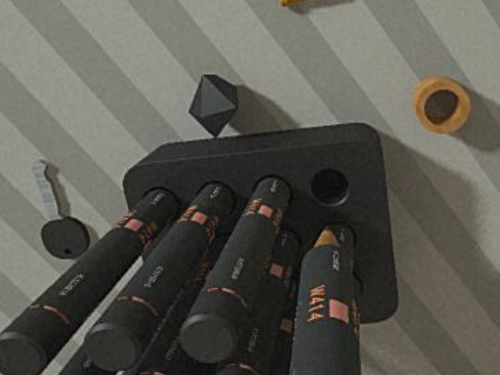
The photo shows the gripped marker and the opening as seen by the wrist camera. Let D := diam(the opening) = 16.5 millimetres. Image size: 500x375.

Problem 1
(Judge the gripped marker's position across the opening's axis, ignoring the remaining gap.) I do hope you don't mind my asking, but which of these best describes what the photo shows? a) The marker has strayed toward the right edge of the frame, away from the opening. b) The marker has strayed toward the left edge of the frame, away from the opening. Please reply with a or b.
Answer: a
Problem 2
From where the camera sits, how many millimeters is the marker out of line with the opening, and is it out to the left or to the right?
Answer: 1.5 mm, to the right
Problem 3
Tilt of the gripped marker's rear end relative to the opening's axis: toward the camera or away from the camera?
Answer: toward
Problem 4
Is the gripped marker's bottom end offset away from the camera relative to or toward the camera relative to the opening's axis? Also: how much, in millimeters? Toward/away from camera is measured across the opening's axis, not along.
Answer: toward, 2.7 mm
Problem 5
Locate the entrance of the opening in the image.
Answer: (329, 187)
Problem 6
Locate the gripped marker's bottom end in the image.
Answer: (327, 228)
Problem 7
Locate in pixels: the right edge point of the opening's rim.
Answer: (348, 190)
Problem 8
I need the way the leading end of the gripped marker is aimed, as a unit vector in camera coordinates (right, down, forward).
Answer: [-0.05, -0.24, 0.97]
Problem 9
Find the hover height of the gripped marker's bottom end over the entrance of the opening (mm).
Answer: 42.8 mm
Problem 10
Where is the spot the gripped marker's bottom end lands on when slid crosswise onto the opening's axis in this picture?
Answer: (322, 234)
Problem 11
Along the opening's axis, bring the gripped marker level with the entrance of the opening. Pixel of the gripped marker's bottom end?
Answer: (334, 182)
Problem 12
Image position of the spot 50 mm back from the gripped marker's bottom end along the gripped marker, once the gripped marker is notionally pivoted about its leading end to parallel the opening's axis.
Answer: (313, 321)
